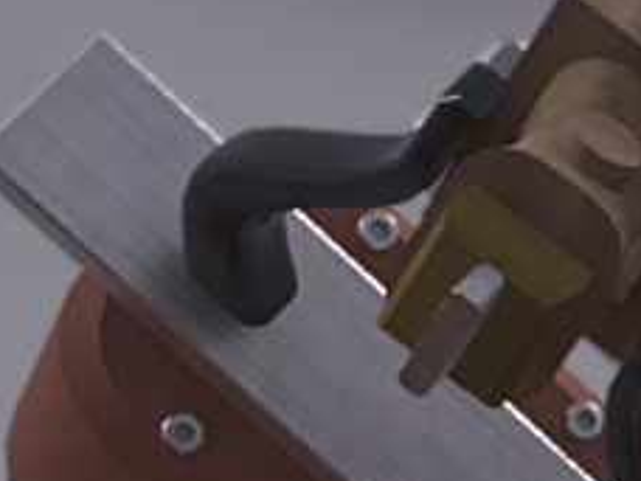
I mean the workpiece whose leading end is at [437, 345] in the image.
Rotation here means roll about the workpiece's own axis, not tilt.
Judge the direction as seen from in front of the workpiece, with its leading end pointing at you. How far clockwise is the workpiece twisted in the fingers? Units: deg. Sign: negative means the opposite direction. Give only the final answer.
-8
